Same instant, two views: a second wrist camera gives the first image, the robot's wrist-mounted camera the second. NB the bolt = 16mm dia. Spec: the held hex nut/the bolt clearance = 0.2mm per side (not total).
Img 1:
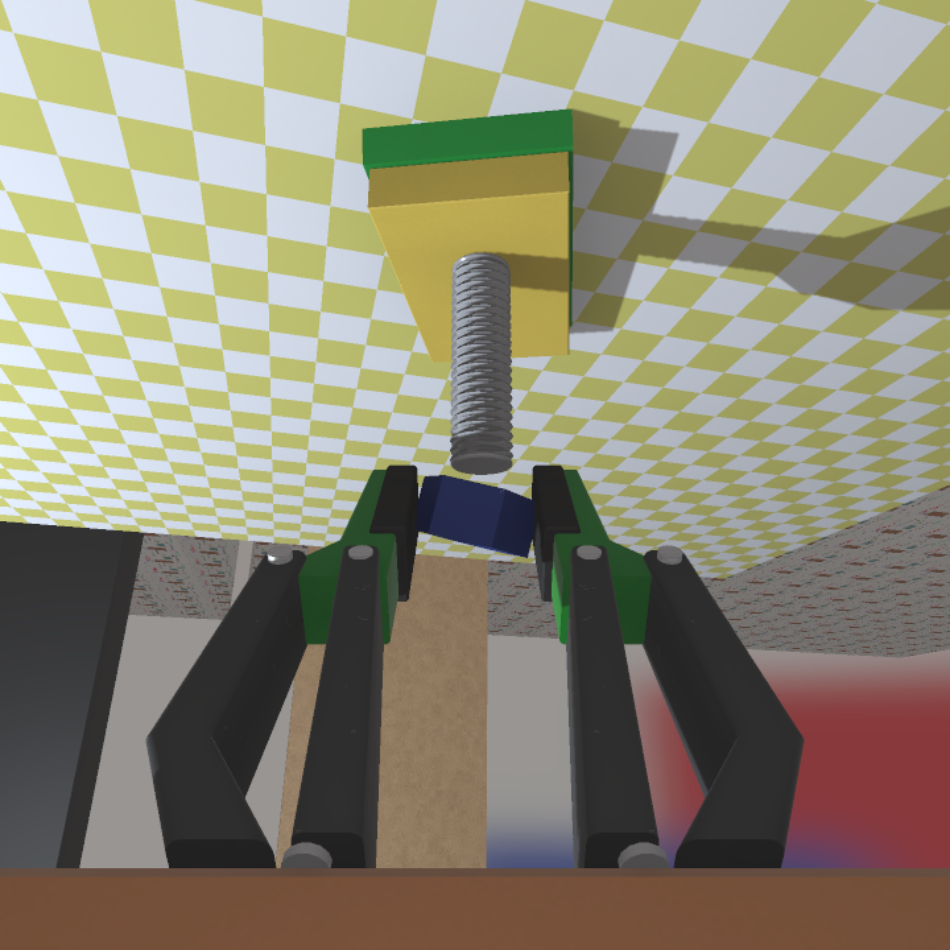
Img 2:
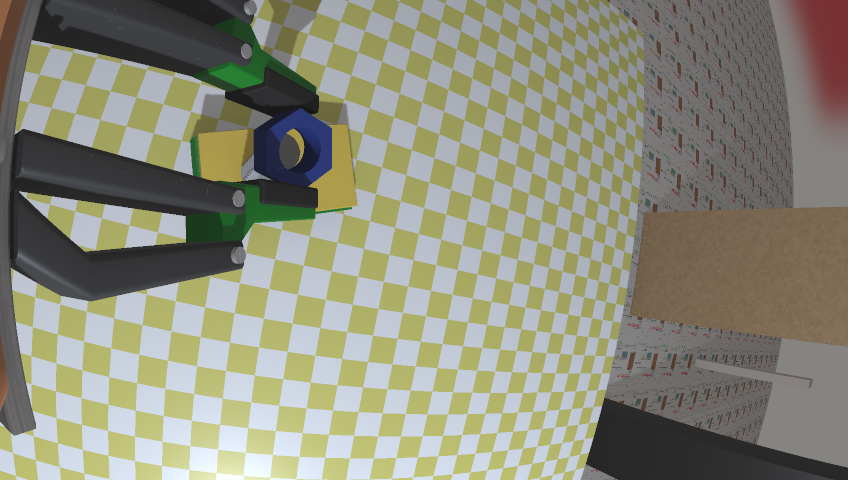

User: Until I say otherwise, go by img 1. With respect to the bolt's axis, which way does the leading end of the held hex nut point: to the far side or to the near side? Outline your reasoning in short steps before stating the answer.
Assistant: If it were straight, the held hex nut would be seen about 74° from end-on
It's seen about 84° from end-on
Its back end leans 84 - 74 = 10° to the far side, so its leading end points to the near side
Answer: Near side
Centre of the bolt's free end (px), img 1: x=481, y=466
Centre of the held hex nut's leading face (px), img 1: x=481, y=489
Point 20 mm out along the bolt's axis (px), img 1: x=481, y=546
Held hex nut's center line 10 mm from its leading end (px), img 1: x=471, y=529
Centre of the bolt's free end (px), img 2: x=281, y=151
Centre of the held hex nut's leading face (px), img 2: x=285, y=148
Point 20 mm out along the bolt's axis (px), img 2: x=295, y=140
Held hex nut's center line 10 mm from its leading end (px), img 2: x=296, y=149
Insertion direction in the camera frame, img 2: [-0.56, 0.00, 0.83]
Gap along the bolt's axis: 5.9 mm
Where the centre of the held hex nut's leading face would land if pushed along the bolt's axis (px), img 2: x=281, y=151
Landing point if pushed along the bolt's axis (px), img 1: x=481, y=466
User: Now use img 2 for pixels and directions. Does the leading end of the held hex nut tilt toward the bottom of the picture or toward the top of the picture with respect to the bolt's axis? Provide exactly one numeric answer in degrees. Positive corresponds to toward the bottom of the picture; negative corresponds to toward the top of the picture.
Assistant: -14
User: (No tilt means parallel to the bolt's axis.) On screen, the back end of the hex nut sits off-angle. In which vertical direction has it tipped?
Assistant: Down
